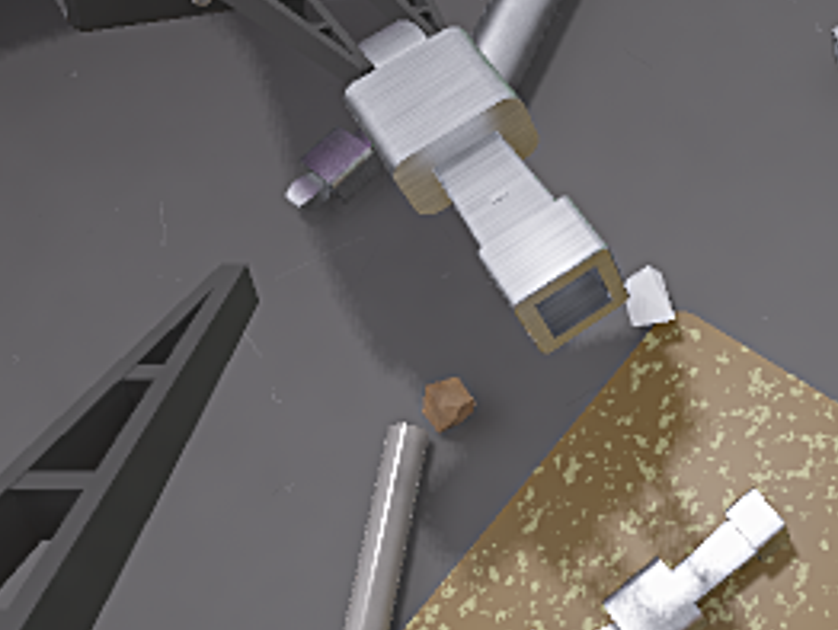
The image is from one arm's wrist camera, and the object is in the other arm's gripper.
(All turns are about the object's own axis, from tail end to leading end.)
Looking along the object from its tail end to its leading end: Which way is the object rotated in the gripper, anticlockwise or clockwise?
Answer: clockwise
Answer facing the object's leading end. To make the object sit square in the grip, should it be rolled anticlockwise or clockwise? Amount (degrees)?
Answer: clockwise, 26.1°
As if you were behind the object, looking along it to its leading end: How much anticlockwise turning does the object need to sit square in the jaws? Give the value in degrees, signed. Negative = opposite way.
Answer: 26.1
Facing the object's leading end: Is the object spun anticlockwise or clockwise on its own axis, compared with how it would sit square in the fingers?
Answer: anticlockwise
